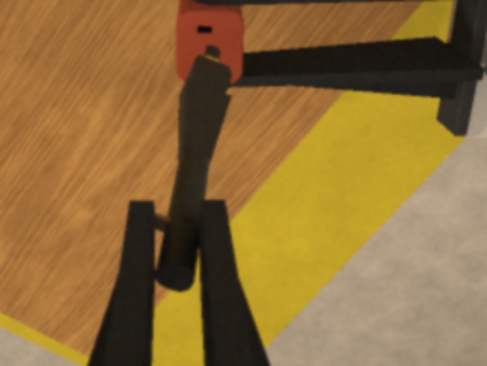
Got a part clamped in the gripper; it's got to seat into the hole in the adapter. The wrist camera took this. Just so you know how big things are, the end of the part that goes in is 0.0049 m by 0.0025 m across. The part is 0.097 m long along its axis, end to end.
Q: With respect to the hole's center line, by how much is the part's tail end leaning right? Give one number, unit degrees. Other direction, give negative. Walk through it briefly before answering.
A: Tip at (213, 47)
50 mm back along its center line: (199, 129)
If it were straight, that would be at (215, 124)
The difference has a component of 16.3 px left
At about 3.99 px/mm, that's 16.3 / 3.99 = 4.1 mm
Its tail end leans asin(4.1 / 50) = 5° that way, so its tip points right
Final answer: -5
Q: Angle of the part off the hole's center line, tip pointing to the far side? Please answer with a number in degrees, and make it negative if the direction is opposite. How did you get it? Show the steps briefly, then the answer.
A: Tip at (213, 47)
50 mm back along its center line: (199, 129)
If it were straight, that would be at (215, 124)
The difference has a component of 5.5 px to the far side
At about 3.5 px/mm, that's 5.5 / 3.5 = 1.6 mm
Its tail end leans asin(1.6 / 50) = 2° that way, so its tip points to the near side
Final answer: -2
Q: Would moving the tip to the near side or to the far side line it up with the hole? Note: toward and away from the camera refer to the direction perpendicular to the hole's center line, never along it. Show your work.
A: Tip at (213, 47), hole at (204, 29)
Gap along the axis ≈ 10.2 mm
Pushed straight in, it lands at (213, 36)
Its miss has a component of 6.6 px to the far side
Scale that way ≈ 2.68 px/mm
Offset = 6.6 / 2.68 = 2.5 mm
Final answer: Near side
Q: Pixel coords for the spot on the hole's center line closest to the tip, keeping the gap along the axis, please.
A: (204, 40)
